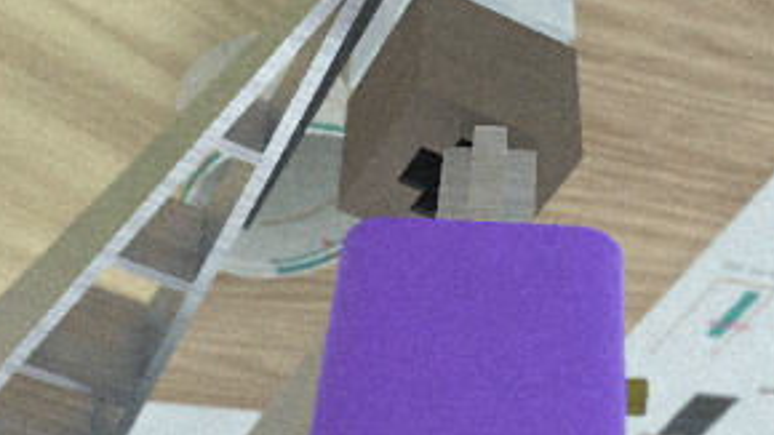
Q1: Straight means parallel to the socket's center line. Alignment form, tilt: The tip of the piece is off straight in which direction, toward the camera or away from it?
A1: The tip is off straight by 2° away from the camera.
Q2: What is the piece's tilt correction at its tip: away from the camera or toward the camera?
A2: The tip needs 2° toward the camera.
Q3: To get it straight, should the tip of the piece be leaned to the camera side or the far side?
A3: Lean it 2° to the camera side.
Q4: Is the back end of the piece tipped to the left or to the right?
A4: left
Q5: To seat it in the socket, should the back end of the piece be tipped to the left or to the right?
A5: right
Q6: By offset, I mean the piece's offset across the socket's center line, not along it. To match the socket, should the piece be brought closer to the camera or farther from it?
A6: Farther
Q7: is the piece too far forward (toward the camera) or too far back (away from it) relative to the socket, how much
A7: too far forward, 5 mm
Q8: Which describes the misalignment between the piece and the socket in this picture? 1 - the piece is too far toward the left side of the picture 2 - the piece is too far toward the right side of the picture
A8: 2
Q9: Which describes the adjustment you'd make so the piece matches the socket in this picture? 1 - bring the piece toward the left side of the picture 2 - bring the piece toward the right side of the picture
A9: 1
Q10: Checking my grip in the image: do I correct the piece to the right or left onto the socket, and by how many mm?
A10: Left, 3 mm
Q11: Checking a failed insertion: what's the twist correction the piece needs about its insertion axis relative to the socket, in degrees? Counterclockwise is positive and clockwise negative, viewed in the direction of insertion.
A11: -28°
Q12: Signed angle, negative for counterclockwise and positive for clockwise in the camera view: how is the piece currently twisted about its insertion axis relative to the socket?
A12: -28°
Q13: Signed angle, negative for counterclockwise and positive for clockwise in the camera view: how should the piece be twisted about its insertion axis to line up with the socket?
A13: 28°
